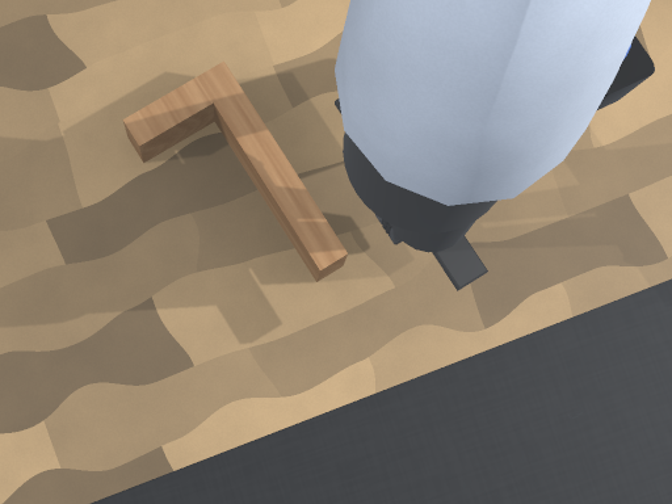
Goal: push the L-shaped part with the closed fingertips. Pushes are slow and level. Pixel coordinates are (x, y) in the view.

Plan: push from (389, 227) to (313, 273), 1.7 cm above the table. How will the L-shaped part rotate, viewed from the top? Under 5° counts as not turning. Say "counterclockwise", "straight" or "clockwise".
clockwise
